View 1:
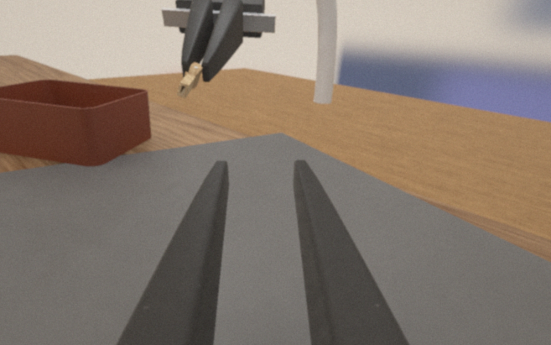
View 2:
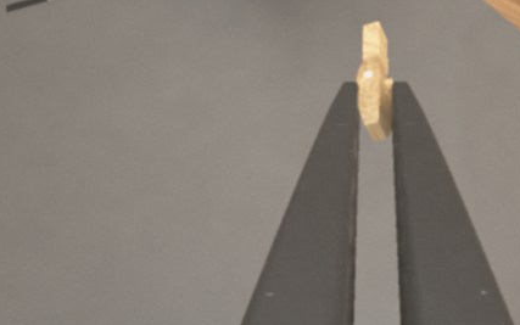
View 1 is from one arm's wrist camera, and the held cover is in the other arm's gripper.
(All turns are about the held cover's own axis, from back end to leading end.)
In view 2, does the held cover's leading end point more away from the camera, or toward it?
Away

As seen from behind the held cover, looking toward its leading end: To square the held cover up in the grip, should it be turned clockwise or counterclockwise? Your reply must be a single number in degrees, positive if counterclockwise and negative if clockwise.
-19

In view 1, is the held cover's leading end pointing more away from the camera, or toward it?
Toward

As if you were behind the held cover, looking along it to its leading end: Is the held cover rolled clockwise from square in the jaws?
No

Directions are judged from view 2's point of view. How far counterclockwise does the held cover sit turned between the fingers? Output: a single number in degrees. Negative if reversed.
19
